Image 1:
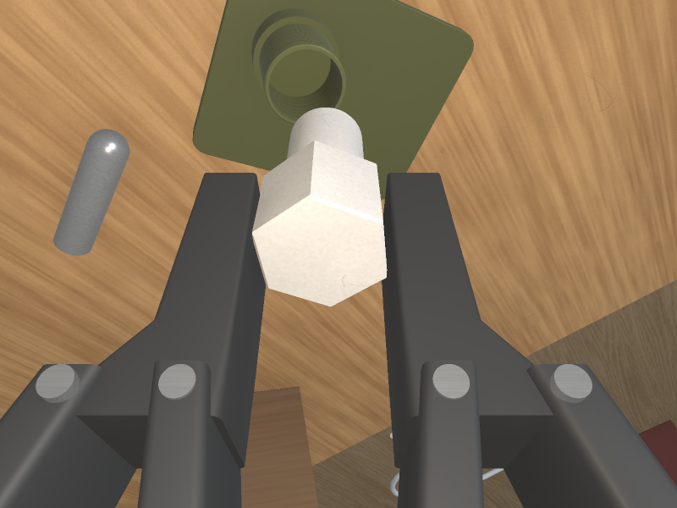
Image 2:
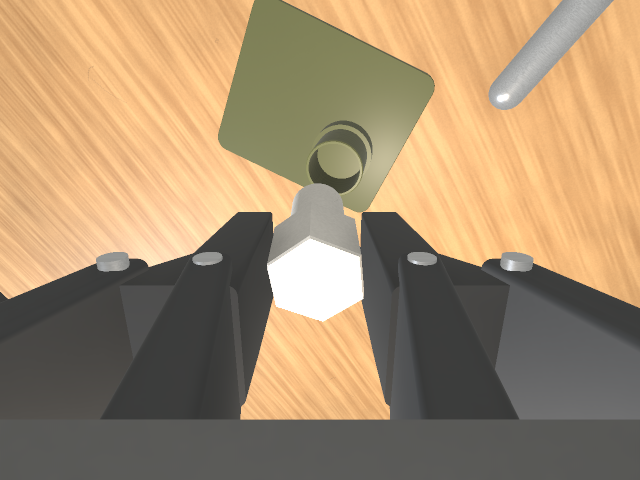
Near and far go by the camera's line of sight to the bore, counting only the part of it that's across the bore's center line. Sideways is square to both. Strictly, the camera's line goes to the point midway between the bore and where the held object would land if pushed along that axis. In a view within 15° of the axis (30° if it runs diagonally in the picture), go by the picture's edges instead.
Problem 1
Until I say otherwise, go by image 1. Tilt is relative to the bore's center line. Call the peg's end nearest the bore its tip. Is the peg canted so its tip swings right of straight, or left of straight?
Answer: Right
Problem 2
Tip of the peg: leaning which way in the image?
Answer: Right
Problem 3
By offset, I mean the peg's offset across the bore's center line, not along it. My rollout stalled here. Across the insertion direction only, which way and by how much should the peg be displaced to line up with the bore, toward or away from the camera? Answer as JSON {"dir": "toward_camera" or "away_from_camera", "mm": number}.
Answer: {"dir": "away_from_camera", "mm": 1.1}
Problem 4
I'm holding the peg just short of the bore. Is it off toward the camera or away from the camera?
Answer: It's off toward the camera.
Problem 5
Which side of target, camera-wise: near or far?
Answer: Near.
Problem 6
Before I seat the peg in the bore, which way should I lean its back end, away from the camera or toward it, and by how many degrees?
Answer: Away from the camera, by 4 degrees.
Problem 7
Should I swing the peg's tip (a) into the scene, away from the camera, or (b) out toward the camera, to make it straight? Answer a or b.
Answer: b
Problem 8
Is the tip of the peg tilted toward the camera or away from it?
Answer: away
